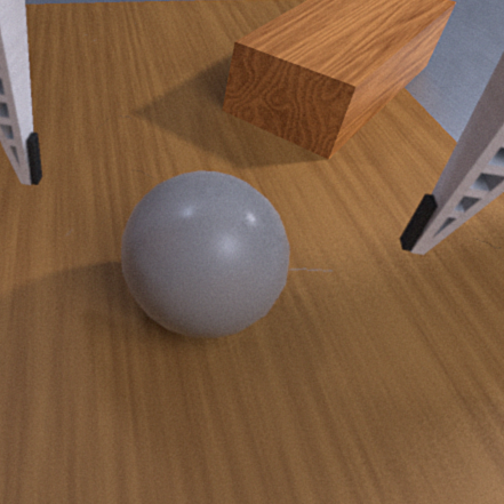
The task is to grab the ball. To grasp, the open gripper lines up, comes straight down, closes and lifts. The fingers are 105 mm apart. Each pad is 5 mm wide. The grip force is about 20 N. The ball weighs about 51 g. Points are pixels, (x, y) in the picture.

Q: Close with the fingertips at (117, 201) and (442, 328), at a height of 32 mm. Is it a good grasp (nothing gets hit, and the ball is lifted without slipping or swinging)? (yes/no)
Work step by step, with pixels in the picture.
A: Way in: clear.
The fingers overlap it by 23 mm from their tips.
Width at the pads: 52 mm
Once gripped, the pads press on it about 15° from head-on.
Weight: about 51 g
Center of mass: (202, 253), 3 mm horizontally from the middle of where it's gripped
The pads can hold that.
Answer: yes
